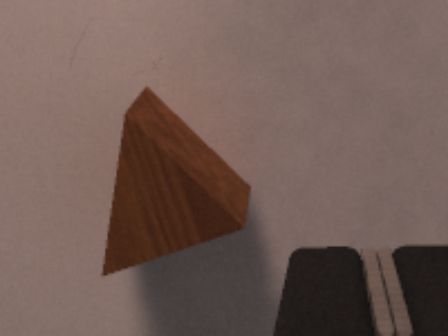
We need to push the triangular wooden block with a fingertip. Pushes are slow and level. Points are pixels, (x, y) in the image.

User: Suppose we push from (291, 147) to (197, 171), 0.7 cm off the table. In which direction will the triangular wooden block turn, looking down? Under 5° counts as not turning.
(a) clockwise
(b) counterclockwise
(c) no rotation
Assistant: a
